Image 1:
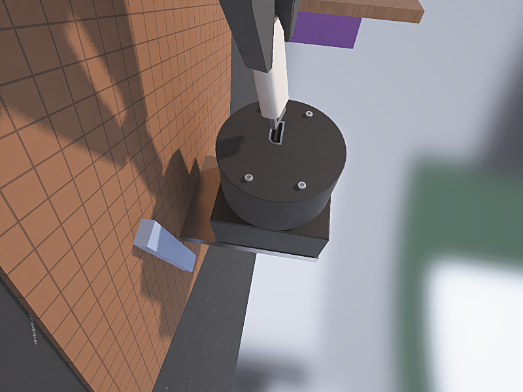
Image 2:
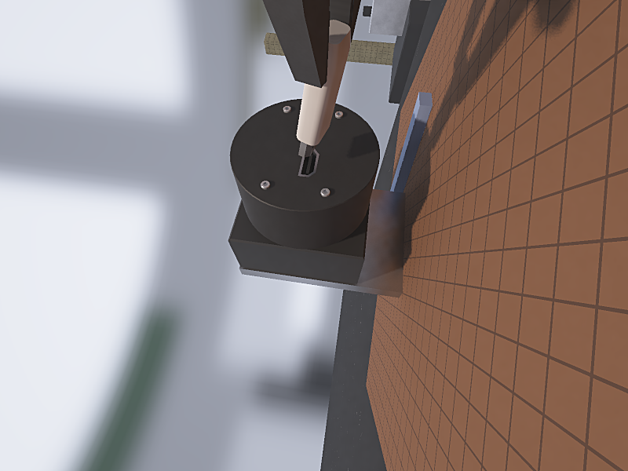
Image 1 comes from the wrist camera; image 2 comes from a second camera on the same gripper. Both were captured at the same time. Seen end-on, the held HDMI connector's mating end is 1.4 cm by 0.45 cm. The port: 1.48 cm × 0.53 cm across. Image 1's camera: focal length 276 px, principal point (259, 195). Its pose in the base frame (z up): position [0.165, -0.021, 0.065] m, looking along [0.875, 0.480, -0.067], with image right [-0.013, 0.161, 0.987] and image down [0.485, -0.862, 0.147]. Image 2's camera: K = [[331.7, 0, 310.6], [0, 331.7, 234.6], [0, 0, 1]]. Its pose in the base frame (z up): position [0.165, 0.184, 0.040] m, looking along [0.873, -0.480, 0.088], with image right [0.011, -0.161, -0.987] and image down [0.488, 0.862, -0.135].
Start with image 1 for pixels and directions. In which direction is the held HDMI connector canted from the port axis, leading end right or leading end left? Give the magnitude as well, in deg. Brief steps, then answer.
Leading end at (276, 119)
20 mm back along its center line: (272, 88)
If it were straight, that would be at (280, 87)
The difference has a component of 7.2 px left
At about 2.19 px/mm, that's 7.2 / 2.19 = 3.3 mm
Its rear end leans asin(3.3 / 20) = 9° that way, so its leading end points right
Answer: Right, 9°

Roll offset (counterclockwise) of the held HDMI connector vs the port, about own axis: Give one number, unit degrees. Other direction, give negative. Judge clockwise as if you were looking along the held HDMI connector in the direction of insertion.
-15
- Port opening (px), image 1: (276, 132)
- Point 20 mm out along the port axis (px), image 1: (279, 103)
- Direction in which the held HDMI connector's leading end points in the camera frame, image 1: [0.15, 0.47, 0.87]
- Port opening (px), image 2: (309, 162)
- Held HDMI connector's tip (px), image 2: (309, 147)
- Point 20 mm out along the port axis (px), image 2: (308, 128)
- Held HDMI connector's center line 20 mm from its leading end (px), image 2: (317, 108)
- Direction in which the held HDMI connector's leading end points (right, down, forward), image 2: [-0.16, 0.49, 0.86]
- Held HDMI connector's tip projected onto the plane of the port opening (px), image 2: (310, 162)
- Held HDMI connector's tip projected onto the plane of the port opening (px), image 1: (275, 132)
